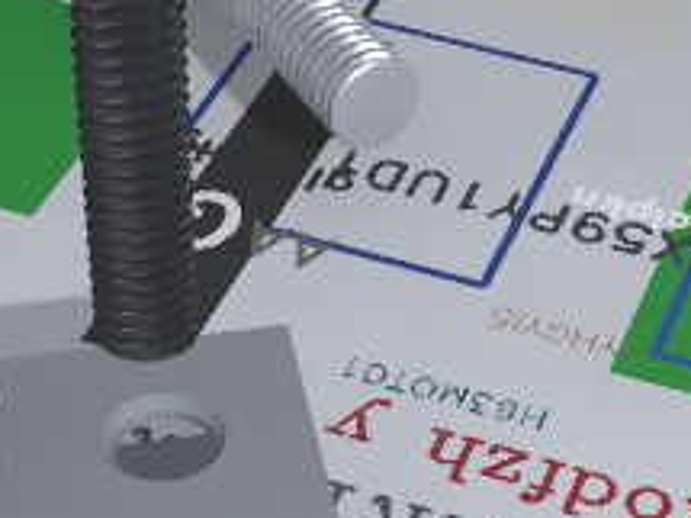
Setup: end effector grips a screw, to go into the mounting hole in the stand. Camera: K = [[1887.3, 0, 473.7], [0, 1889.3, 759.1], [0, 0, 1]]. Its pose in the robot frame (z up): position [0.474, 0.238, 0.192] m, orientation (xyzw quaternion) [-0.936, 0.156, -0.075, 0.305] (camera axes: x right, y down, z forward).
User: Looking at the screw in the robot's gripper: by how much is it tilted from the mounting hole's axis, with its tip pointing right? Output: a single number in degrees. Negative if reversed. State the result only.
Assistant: -3

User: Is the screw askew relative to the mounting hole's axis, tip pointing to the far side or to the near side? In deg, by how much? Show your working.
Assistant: If it were straight, the screw would be seen about 49° from end-on
It's seen about 60° from end-on
Its top leans 60 - 49 = 11° to the far side, so its tip points to the near side
Answer: near side, 11°

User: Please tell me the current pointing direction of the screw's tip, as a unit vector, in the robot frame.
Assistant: [-0.09, -0.18, -0.98]

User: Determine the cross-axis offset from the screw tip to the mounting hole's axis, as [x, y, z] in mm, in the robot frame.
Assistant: [0.5, -0.6, 0.0]
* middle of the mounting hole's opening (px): [163, 436]
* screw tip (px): [146, 337]
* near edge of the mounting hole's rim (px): [167, 472]
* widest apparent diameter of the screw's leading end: 102 px
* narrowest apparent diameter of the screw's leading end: 51 px
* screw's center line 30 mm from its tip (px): [131, 80]
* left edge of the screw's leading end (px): [95, 339]
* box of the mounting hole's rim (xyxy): [112, 401, 214, 472]
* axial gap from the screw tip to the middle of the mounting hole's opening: 15.0 mm
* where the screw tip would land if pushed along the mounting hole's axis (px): [158, 433]
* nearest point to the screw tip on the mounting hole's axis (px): [151, 340]
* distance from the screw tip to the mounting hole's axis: 0.8 mm
